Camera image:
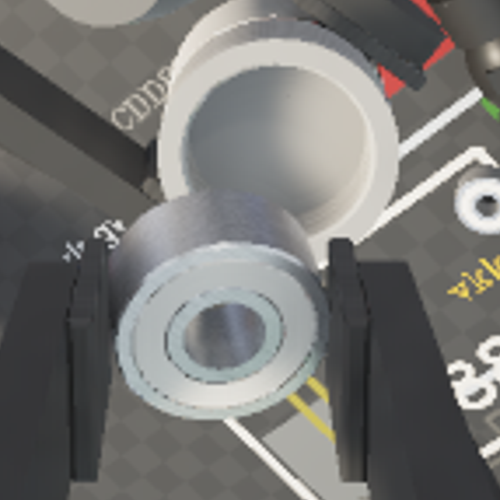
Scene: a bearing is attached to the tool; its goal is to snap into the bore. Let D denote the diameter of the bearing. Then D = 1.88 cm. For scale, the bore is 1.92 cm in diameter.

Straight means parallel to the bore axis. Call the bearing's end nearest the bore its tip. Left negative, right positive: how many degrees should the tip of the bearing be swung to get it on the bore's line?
11°
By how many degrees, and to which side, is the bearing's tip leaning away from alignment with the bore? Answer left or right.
11 degrees, left
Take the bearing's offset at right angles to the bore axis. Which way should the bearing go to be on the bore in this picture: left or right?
right
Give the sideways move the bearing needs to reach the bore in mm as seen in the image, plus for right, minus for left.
+6.2 mm
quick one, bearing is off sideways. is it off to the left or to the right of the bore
to the left
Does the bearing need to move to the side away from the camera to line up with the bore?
No
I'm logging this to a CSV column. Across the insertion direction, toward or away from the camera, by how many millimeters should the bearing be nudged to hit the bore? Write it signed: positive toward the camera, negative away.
3.6
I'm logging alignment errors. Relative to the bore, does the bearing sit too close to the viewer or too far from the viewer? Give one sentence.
It sits too far from the viewer.
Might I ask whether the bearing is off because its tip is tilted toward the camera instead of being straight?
Yes
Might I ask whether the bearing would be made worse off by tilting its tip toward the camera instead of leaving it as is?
Yes
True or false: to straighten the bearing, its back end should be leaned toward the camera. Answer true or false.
true
